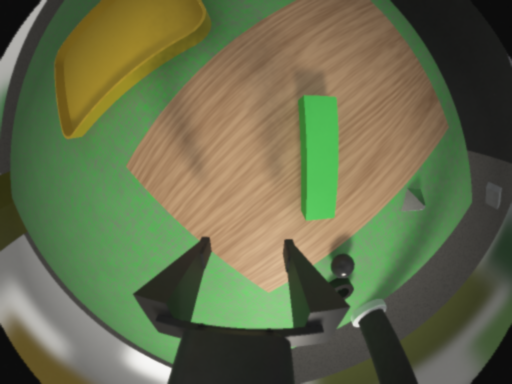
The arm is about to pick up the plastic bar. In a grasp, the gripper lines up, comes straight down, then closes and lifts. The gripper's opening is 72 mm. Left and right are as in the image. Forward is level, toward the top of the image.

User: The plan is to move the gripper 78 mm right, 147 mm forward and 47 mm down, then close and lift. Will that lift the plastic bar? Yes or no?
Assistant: Yes

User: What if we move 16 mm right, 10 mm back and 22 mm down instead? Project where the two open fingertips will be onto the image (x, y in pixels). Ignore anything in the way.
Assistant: [230, 241] and [294, 242]

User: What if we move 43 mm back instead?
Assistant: [215, 274] and [279, 276]

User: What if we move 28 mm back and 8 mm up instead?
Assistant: [212, 270] and [281, 272]

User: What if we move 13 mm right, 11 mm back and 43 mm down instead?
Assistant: [230, 232] and [289, 233]

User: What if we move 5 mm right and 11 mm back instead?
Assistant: [217, 252] and [287, 254]

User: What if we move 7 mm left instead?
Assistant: [204, 244] and [276, 247]

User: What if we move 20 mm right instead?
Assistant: [230, 245] and [302, 246]
